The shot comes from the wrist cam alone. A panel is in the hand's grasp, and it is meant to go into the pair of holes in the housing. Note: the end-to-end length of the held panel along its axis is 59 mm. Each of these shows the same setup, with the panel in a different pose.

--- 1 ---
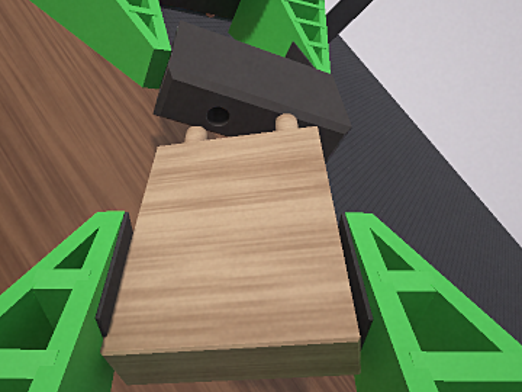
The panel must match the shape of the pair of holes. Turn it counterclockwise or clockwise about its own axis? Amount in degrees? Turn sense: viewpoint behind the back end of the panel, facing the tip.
32.1 degrees clockwise

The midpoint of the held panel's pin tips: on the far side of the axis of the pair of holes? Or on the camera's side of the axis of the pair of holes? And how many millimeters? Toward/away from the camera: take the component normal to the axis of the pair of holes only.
4.8 mm to the camera's side

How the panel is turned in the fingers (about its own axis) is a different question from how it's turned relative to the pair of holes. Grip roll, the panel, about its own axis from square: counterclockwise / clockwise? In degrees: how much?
11.1 degrees counterclockwise

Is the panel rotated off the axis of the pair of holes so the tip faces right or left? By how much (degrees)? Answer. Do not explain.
2.3 degrees right

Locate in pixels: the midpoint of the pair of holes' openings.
(258, 129)

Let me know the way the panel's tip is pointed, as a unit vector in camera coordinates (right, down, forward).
[0.03, -0.61, 0.79]

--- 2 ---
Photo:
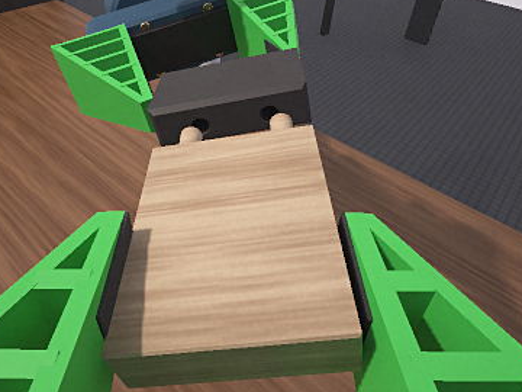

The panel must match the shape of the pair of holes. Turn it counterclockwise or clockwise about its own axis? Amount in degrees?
1.8 degrees counterclockwise

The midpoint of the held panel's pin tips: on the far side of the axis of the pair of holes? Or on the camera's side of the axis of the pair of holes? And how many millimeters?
14.1 mm to the camera's side

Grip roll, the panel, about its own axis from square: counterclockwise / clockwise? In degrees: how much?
11.0 degrees counterclockwise

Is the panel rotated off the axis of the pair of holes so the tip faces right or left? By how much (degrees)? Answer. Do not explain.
1.5 degrees left

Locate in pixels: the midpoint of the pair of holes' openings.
(234, 120)

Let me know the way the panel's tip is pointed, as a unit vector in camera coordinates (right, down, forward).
[0.00, -0.61, 0.79]
